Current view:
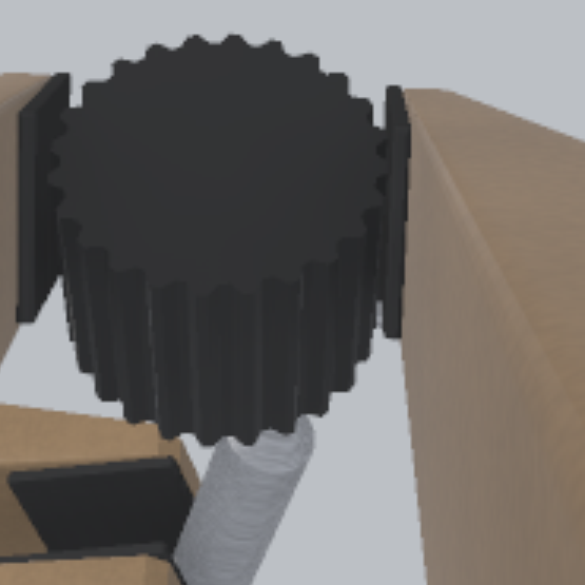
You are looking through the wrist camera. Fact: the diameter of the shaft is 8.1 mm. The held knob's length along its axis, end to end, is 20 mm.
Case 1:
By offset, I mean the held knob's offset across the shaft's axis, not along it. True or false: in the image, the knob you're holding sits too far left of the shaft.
True

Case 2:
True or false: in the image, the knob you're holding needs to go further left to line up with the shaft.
False

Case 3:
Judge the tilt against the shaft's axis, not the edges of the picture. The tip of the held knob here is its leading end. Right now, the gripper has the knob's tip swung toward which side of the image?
Right

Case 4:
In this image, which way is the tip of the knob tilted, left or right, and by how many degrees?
Right, 12 degrees

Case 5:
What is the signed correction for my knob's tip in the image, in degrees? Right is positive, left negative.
-12°

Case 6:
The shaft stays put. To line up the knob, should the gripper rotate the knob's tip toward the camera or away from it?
Rotate the tip 7° toward the camera.

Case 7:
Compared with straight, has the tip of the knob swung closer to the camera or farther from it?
farther

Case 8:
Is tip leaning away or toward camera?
away
